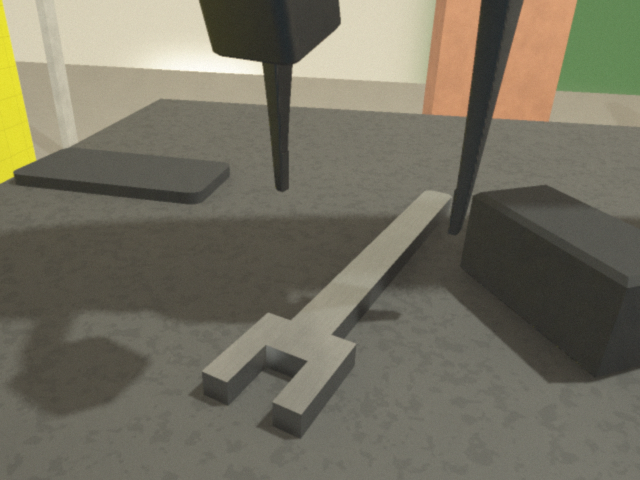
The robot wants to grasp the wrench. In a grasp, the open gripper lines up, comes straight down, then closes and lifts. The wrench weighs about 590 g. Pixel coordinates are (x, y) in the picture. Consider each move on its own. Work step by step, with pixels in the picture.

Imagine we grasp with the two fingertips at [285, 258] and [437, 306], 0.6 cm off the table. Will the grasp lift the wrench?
Way in: clear.
The fingers overlap it by 0.7 cm from their tips.
Width at the pads: 2.0 cm
Once gripped, the pads press on it head-on.
Weight: about 590 g
Center of mass: [367, 276], 0.7 cm horizontally from the middle of where it's gripped
The pads can hold that.
Answer: Yes

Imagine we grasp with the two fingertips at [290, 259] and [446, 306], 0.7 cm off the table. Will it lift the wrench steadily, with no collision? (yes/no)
Way in: clear.
The fingers overlap it by 0.6 cm from their tips.
Width at the pads: 2.0 cm
Once gripped, the pads press on it head-on.
Weight: about 590 g
Center of mass: [367, 276], 0.7 cm horizontally from the middle of where it's gripped
The pads can hold that.
Answer: yes
